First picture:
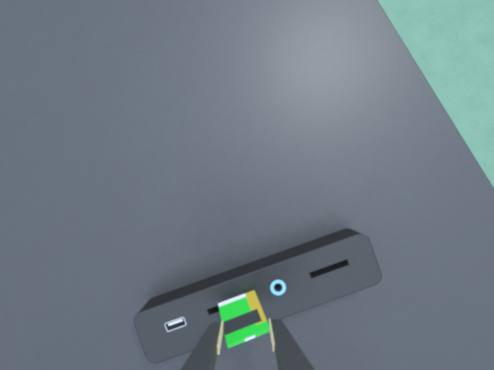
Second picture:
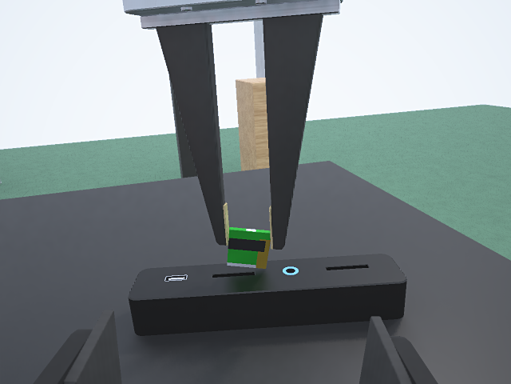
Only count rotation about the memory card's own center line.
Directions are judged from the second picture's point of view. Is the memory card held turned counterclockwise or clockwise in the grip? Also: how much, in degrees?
counterclockwise, 11 deg
